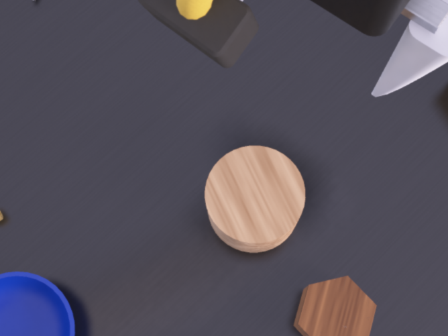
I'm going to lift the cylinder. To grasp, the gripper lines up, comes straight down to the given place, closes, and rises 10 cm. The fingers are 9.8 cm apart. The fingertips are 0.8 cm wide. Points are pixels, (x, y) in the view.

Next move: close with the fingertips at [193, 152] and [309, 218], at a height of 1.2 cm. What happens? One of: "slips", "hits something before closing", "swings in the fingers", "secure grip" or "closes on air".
secure grip
